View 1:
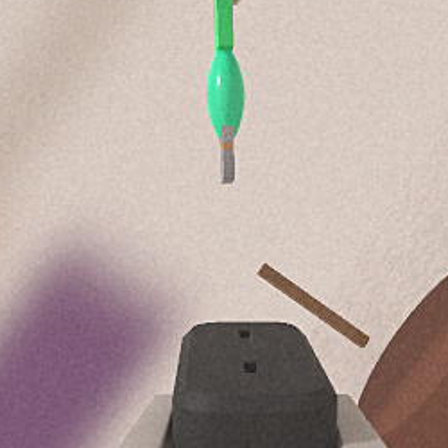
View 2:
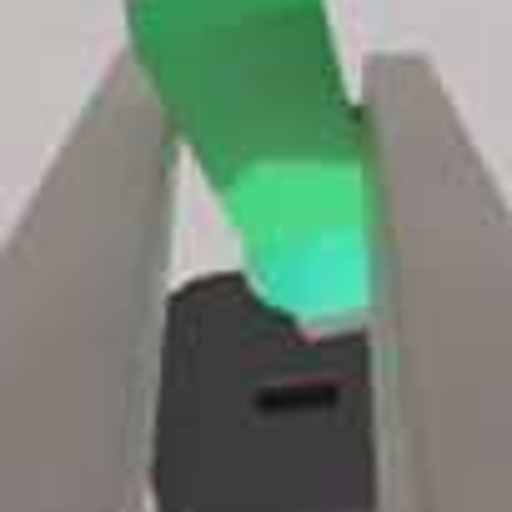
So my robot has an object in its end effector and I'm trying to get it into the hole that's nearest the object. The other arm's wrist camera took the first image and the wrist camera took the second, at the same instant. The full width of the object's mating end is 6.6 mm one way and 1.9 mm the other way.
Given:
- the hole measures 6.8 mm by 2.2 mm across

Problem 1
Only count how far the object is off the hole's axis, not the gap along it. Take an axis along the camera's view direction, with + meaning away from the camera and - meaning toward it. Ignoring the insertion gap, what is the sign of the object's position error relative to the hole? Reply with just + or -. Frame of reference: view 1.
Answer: -
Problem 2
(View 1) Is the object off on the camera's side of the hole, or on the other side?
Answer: the camera's side
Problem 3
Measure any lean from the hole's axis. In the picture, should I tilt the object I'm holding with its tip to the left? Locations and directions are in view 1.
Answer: Yes
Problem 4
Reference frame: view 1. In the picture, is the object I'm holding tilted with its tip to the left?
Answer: No
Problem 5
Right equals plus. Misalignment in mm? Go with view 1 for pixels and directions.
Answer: -3 mm
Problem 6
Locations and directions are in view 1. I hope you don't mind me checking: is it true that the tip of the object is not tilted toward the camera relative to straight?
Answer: No
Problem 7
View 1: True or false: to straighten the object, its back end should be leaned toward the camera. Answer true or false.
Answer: true
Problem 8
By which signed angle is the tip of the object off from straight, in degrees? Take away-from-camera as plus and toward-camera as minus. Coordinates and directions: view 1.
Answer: -9°
